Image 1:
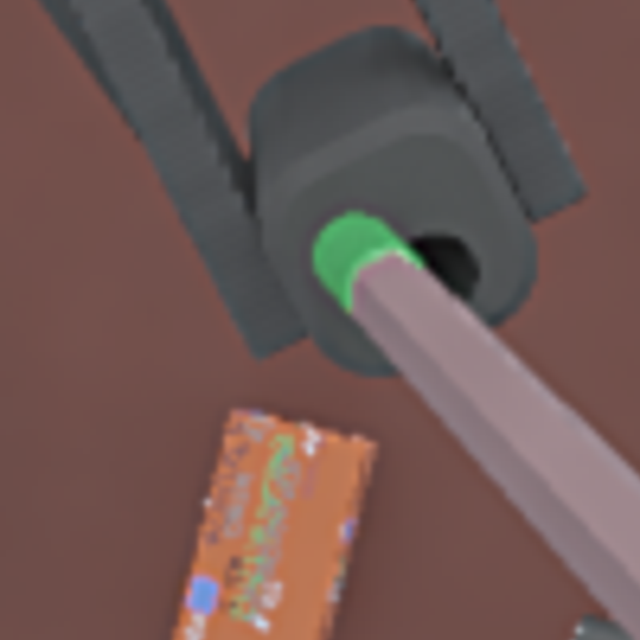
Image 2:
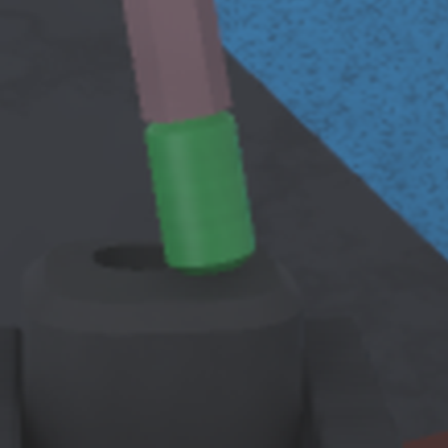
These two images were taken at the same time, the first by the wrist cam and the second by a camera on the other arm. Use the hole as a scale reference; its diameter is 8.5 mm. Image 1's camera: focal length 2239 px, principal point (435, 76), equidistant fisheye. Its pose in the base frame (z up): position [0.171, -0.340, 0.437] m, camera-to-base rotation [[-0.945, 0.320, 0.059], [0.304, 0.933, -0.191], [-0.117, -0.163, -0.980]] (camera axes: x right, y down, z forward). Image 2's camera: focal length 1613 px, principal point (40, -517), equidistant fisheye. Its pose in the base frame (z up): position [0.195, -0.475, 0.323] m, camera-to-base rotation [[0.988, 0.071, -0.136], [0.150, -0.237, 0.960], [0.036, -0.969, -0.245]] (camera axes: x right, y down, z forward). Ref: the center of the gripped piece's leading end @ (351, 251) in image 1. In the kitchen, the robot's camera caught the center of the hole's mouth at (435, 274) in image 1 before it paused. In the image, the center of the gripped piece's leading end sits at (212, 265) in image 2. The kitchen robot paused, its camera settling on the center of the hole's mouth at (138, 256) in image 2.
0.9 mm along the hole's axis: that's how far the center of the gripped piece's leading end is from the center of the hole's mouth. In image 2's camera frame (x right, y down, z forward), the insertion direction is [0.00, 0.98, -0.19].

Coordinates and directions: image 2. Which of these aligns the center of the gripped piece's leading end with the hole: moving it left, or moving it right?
Left
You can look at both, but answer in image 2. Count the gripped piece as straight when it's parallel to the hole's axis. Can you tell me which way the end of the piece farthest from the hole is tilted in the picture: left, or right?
Left
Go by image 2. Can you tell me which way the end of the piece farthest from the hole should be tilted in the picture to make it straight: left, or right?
Right
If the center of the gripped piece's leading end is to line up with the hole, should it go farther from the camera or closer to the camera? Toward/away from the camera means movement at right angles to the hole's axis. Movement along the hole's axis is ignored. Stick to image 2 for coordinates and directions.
Farther
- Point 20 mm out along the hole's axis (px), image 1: (461, 342)
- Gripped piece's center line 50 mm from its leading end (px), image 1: (517, 428)
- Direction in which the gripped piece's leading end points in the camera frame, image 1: [-0.28, -0.19, 0.94]
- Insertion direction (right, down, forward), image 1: [-0.11, -0.21, 0.97]
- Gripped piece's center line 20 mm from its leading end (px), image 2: (176, 44)
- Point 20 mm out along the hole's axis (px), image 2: (139, 42)
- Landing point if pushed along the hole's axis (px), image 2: (212, 274)
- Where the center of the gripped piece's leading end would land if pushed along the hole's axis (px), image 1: (350, 248)
